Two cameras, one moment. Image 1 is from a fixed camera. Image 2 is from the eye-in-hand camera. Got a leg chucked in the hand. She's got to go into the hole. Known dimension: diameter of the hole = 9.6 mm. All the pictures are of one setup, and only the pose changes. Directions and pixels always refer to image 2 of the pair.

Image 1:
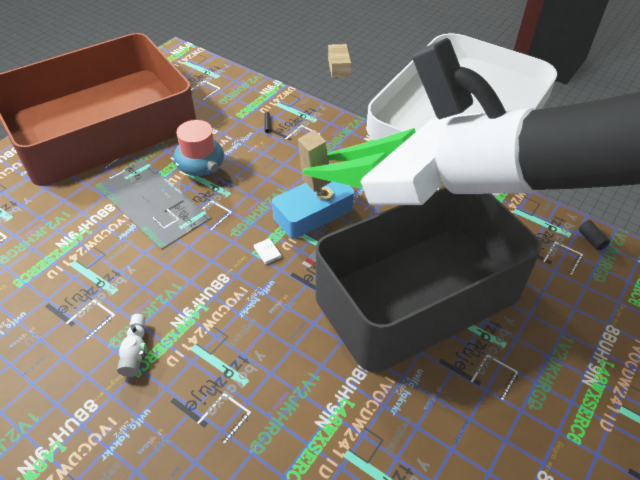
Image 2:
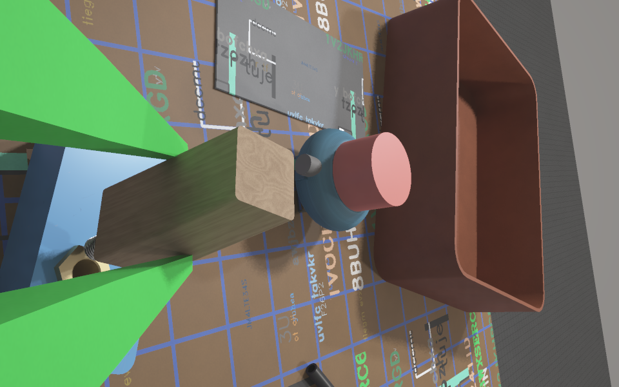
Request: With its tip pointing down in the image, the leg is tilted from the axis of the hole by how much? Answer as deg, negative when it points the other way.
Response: 8.8
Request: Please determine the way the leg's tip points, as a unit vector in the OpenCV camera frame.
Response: [-0.75, 0.29, 0.60]

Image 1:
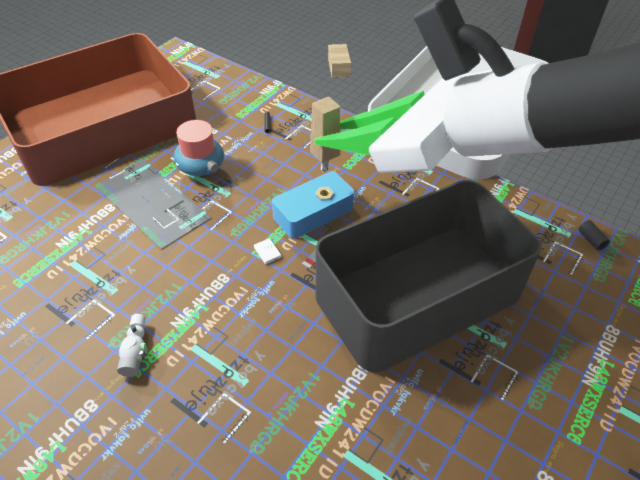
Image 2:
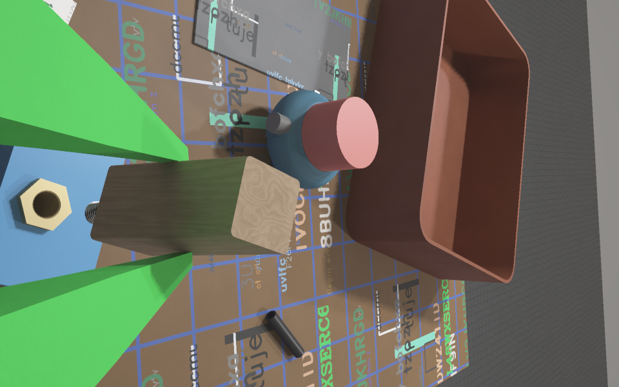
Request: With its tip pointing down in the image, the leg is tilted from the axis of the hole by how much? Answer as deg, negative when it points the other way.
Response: 0.0
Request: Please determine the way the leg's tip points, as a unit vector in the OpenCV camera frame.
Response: [-0.76, 0.04, 0.65]
